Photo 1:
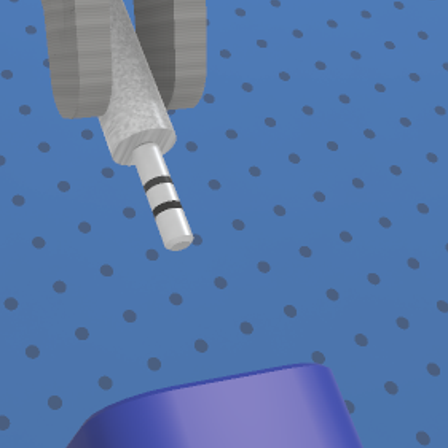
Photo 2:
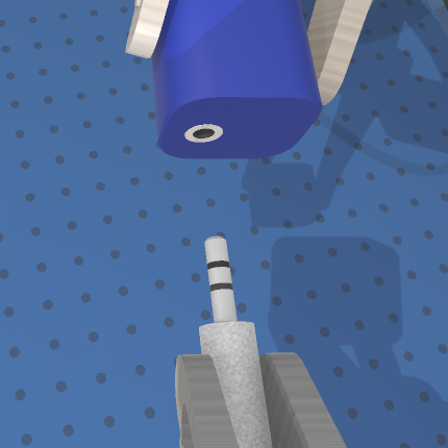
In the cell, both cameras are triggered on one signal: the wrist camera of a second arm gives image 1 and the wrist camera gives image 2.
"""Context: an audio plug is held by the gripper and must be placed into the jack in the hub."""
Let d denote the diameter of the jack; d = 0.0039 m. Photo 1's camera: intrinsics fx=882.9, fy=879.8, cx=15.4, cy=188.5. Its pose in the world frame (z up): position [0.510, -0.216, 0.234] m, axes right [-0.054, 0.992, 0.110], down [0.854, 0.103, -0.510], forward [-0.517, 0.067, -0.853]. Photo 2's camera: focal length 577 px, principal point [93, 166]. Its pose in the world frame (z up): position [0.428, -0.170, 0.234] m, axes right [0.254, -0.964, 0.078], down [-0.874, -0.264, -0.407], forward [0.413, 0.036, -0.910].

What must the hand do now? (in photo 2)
It's lined up and straight, so slide it straight in.
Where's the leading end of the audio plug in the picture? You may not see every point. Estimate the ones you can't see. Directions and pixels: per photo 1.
[180, 246]
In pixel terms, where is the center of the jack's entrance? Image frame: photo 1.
[236, 405]
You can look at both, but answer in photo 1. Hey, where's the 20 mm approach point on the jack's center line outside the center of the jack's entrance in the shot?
[178, 240]
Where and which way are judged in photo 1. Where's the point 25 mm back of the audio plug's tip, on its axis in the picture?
[118, 77]
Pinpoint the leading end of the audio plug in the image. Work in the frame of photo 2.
[214, 238]
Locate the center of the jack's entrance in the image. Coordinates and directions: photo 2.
[203, 133]
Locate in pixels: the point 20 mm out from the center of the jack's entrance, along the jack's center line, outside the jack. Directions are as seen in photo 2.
[215, 242]
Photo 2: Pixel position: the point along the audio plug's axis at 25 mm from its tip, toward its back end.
[236, 403]
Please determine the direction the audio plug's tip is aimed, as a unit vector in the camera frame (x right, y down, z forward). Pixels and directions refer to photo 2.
[-0.04, -0.91, 0.41]
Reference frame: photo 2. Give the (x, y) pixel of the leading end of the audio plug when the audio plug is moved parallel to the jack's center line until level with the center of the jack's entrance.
[203, 133]
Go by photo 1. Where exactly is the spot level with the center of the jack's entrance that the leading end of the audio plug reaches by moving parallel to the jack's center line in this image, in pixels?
[236, 405]
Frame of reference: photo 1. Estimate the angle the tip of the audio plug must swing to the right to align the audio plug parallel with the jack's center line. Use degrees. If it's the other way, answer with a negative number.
-1
